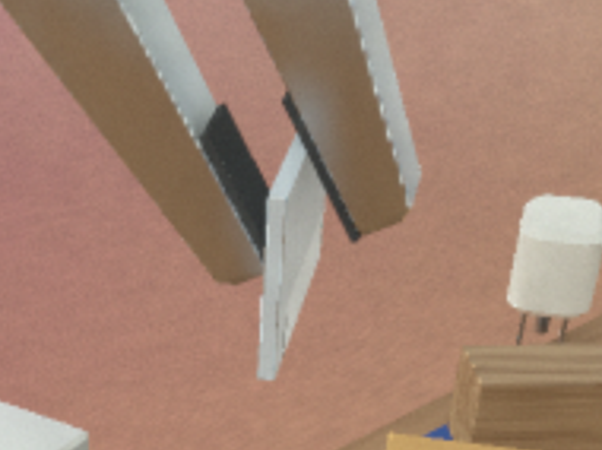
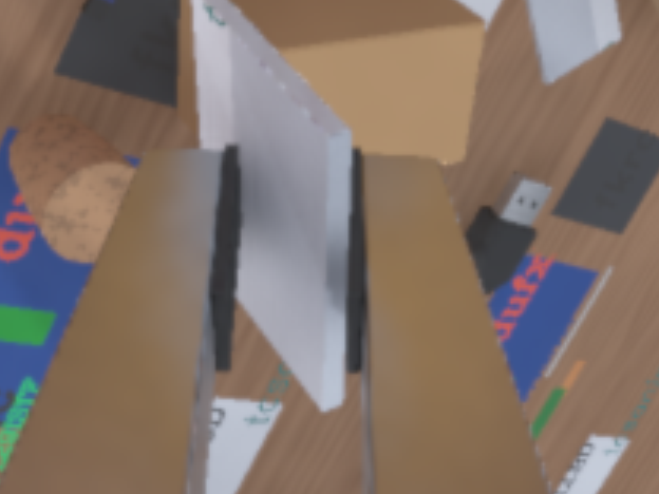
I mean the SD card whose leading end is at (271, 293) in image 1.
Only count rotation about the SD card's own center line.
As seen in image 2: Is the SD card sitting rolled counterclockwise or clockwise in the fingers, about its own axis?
Counterclockwise

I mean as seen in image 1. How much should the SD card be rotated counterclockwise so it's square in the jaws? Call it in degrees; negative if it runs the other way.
30

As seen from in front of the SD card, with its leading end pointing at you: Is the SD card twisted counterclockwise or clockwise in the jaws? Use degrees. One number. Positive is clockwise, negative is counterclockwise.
30

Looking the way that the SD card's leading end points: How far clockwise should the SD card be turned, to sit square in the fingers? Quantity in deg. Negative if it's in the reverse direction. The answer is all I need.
30
